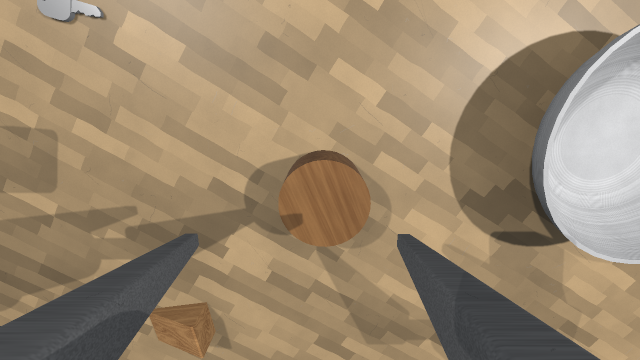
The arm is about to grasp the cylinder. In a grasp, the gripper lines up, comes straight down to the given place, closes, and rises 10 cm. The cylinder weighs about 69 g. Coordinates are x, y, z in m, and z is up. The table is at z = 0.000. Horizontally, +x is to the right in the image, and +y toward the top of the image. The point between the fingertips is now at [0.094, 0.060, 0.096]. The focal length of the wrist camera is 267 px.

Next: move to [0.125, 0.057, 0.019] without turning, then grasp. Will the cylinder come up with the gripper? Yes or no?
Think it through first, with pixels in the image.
Open fingertips: [287, 191] and [410, 192]
Their height above the table: 0.019 m
Way in: a finger hits the cylinder at [279, 204].
Answer: No

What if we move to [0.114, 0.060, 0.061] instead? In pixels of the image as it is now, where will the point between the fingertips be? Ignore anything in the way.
[337, 210]

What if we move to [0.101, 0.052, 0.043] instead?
[316, 211]

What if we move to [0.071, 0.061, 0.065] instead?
[263, 211]

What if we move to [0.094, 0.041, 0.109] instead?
[296, 293]

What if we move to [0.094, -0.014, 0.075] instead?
[303, 332]

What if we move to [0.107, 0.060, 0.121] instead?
[328, 273]

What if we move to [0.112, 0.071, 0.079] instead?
[335, 202]

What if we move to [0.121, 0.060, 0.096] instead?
[357, 239]
